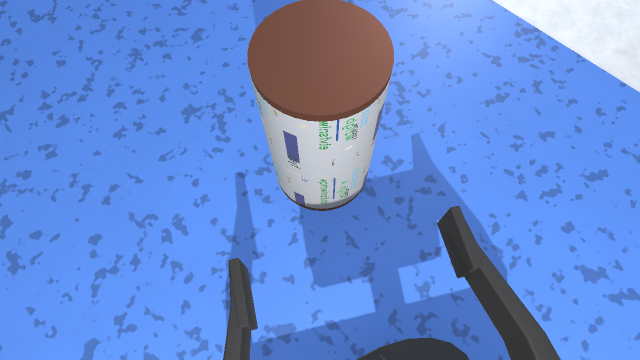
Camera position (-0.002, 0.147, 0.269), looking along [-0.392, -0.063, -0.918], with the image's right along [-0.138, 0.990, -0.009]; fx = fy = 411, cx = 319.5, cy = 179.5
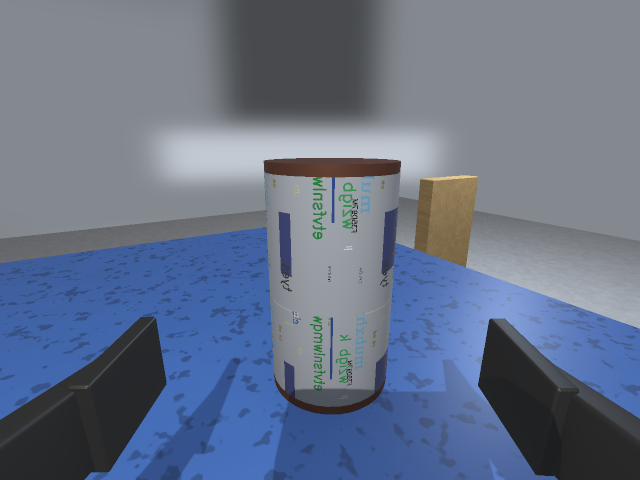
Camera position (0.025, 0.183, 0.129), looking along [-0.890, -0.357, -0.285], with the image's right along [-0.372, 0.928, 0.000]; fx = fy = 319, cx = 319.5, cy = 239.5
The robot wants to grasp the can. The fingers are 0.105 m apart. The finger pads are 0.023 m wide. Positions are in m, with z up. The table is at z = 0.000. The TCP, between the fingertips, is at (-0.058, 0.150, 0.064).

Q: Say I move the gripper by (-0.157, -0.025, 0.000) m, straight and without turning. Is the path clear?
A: No.
